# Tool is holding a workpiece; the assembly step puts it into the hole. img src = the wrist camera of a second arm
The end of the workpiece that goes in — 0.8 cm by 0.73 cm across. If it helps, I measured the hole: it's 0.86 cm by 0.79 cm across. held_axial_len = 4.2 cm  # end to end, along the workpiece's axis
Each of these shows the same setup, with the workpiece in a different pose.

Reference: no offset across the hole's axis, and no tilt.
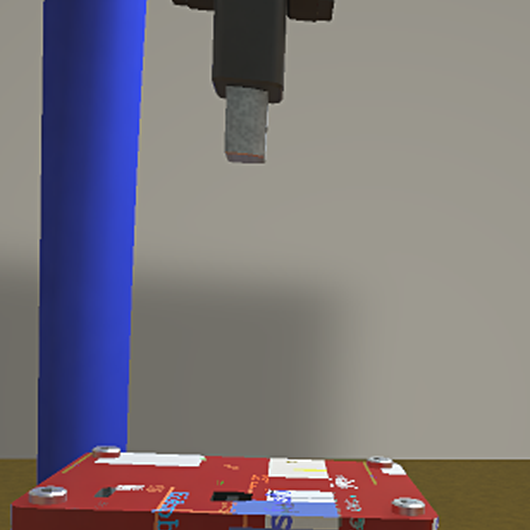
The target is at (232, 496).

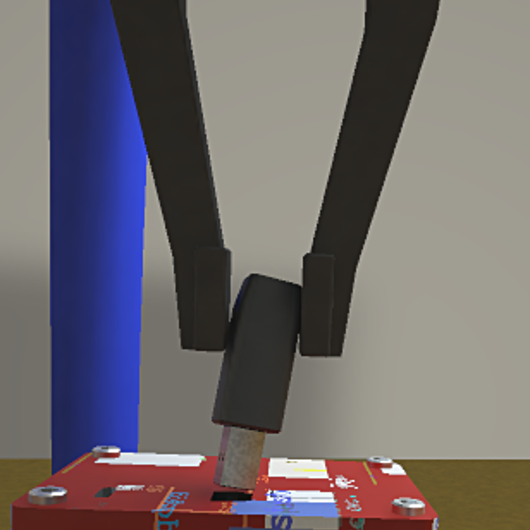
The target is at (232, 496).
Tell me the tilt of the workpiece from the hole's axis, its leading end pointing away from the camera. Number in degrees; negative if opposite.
-10
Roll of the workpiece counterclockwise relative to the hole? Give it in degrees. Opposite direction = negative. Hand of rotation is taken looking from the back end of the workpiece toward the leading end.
14
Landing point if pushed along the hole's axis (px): (234, 493)

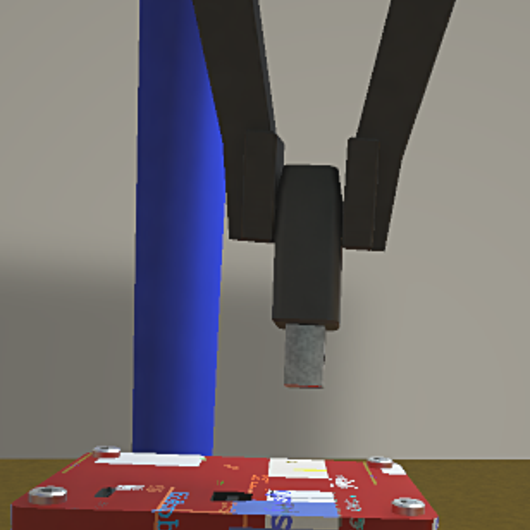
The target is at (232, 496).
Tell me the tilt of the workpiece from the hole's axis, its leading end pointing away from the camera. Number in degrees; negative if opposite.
-8
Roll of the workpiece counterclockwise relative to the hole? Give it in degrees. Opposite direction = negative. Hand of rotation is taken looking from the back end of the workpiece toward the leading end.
-7
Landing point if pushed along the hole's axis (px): (299, 499)

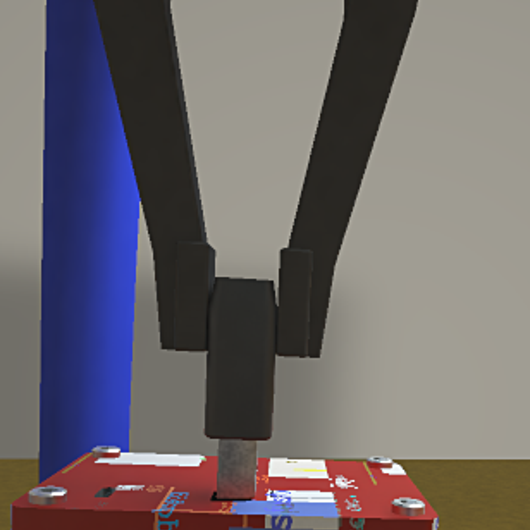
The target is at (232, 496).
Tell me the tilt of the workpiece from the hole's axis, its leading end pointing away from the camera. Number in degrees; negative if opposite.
0
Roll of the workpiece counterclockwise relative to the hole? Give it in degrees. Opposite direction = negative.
0
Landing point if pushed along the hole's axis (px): (236, 495)

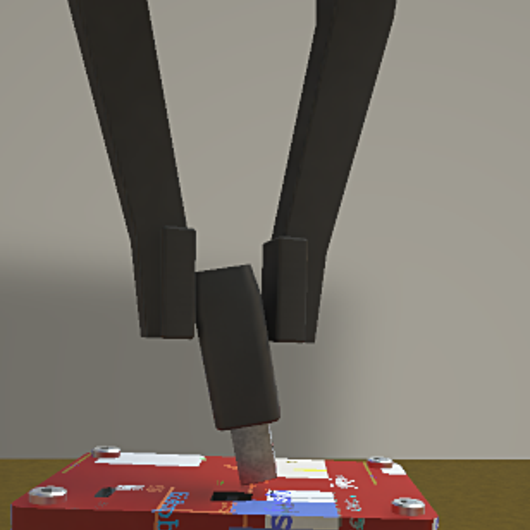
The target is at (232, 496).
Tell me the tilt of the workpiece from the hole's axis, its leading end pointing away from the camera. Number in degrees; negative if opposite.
4
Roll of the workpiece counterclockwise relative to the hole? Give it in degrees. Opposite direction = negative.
1
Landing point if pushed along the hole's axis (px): (258, 492)

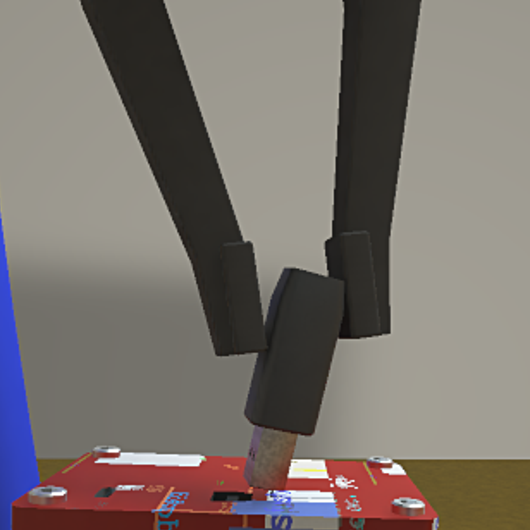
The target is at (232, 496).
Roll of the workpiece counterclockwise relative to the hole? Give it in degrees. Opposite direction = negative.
12
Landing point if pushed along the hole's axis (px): (263, 497)

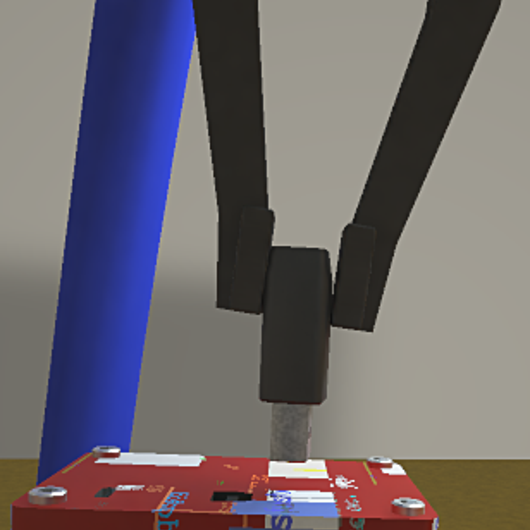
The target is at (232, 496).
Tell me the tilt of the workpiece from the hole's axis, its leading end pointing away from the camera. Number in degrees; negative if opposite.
0
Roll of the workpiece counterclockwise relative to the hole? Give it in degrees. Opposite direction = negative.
-8
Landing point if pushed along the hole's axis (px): (288, 492)

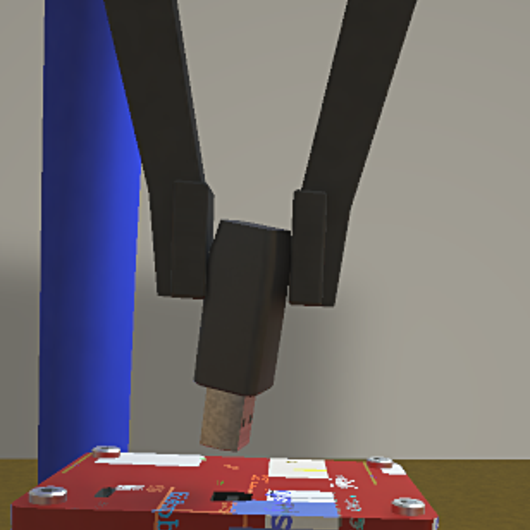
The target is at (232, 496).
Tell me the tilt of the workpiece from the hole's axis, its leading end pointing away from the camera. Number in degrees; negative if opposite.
10
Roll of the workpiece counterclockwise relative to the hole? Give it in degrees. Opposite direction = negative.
-19
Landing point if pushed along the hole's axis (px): (223, 496)
